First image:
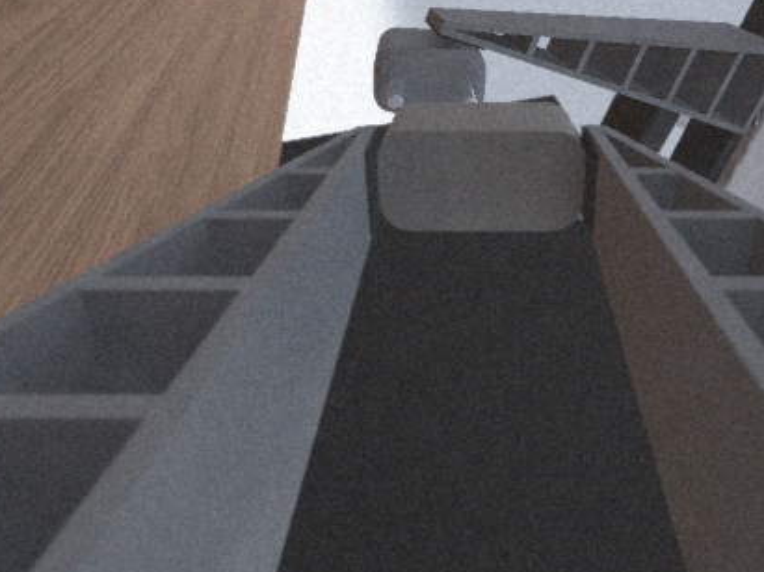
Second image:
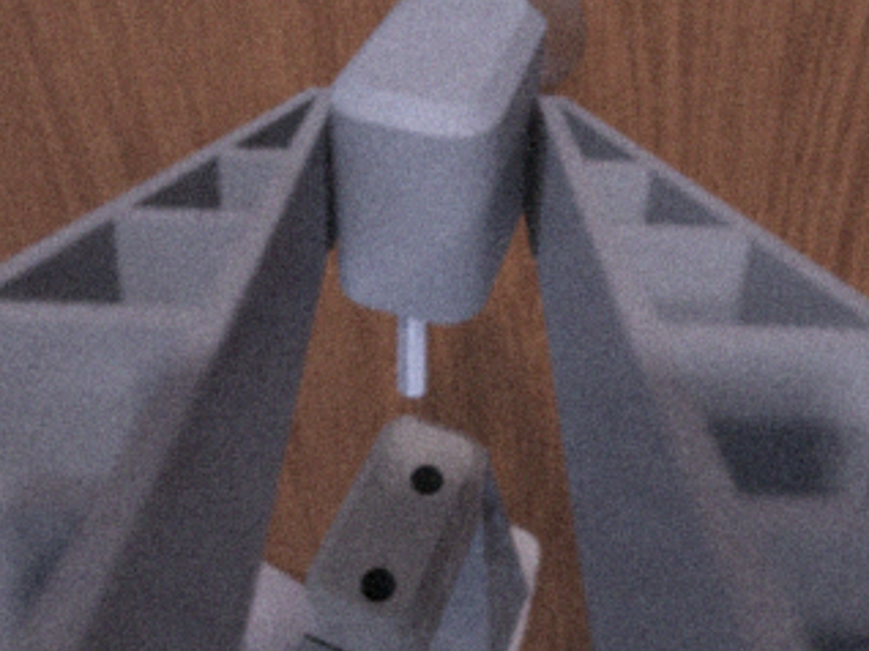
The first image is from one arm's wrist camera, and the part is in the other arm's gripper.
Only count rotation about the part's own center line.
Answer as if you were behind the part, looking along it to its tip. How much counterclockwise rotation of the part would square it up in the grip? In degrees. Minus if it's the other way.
+17
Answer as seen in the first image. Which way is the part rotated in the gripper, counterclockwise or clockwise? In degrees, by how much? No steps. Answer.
17° counterclockwise
